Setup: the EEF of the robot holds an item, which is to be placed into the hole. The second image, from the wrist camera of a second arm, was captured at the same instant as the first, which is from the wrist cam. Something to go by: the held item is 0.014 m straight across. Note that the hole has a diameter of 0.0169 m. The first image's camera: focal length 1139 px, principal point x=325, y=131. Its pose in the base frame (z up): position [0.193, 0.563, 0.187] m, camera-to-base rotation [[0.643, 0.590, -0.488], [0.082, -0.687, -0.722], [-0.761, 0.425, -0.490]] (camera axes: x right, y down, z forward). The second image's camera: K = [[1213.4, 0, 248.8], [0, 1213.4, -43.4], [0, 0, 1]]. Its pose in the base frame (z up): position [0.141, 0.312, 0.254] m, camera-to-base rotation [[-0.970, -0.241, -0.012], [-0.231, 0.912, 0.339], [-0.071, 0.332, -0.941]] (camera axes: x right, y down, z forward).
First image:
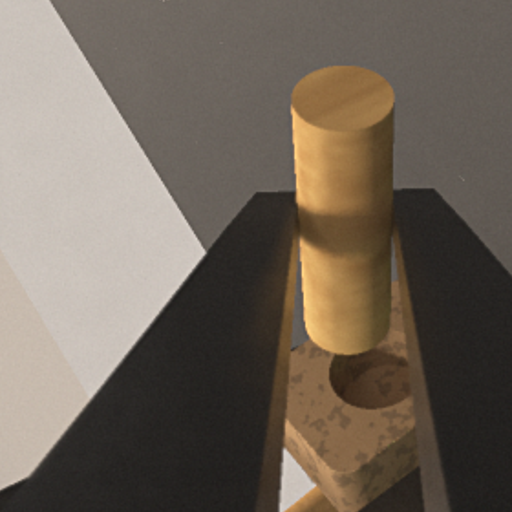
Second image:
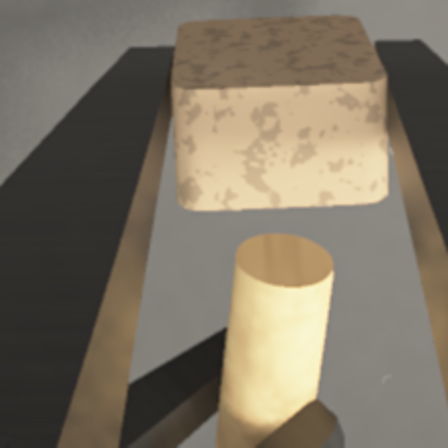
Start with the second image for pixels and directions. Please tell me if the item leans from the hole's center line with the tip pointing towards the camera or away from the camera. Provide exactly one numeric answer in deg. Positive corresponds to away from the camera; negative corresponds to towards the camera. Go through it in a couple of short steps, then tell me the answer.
Tip at x=284, y=259
20 mm back along its center line: x=270, y=378
If it were straight, that would be at x=288, y=388
The difference has a component of 8.9 px away from the camera
At about 3.69 px/mm, that's 8.9 / 3.69 = 2.4 mm
Its tail end leans asin(2.4 / 20) = 7° that way, so its tip points towards the camera
Final answer: -7
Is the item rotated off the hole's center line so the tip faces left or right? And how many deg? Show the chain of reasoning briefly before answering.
Tip at x=284, y=259
20 mm back along its center line: x=270, y=378
If it were straight, that would be at x=288, y=388
The difference has a component of 18.2 px left
At about 6.85 px/mm, that's 18.2 / 6.85 = 2.7 mm
Its tail end leans asin(2.7 / 20) = 8° that way, so its tip points right
Final answer: 8° right
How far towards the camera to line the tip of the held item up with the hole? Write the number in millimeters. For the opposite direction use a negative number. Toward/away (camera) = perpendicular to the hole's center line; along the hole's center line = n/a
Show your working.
The second image: tip at x=284, y=259, hole at x=276, y=158
The first image: tip at x=347, y=319, hole at x=377, y=368
Let g be the gap along the axis, d the offset away from the second image's camera, and s the offset to the right in the second image
s ≈ 0.7 mm
In the second image it looks 14.2 mm out along the axis: 0.94 g - 0.35 d = 14.2
In the first image it looks -2.5 mm across the axis (right is positive): 0.89 d - 0.45 s = -2.5
Solving: g = 14.2 mm, d = -2.5 mm
Final answer: -2.5
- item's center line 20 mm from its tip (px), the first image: x=345, y=235
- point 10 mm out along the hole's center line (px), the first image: x=366, y=330
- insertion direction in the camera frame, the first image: [0.20, 0.75, 0.62]
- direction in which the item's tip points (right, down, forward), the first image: [0.03, 0.75, 0.66]
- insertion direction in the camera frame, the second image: [-0.03, -0.98, -0.19]
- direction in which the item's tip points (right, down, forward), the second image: [0.10, -0.95, -0.31]
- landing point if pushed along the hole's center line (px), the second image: x=281, y=164
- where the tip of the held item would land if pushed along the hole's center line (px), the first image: x=363, y=374
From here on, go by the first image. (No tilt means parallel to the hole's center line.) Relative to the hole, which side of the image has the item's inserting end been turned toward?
Left
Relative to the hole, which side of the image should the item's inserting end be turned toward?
Right
